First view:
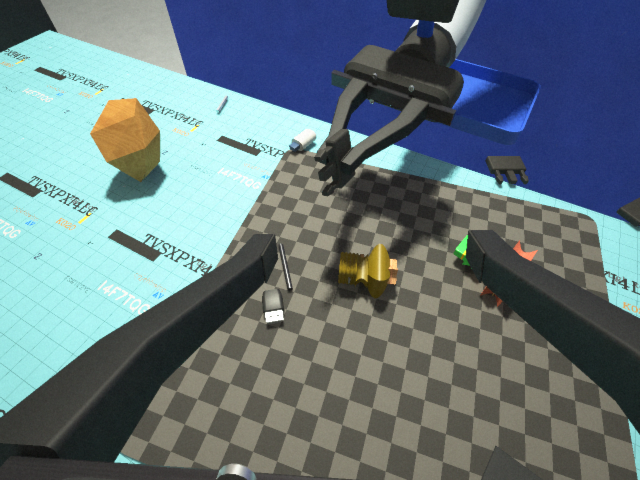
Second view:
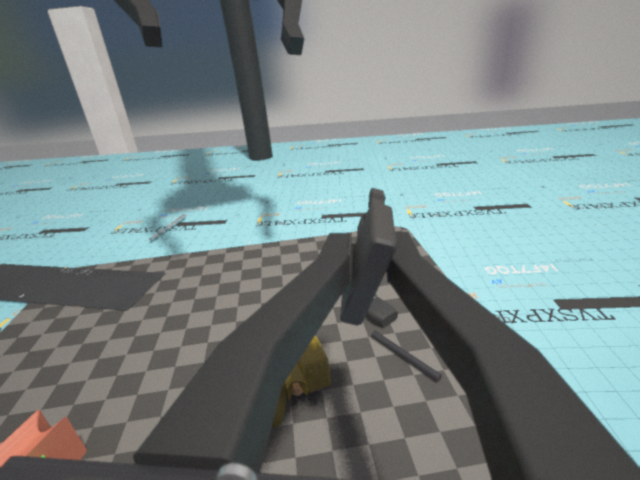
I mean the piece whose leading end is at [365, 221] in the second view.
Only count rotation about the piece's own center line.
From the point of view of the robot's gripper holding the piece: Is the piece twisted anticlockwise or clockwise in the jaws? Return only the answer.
clockwise
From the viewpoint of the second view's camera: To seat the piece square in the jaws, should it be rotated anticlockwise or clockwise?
anticlockwise
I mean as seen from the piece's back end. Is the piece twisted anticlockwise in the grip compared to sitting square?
no
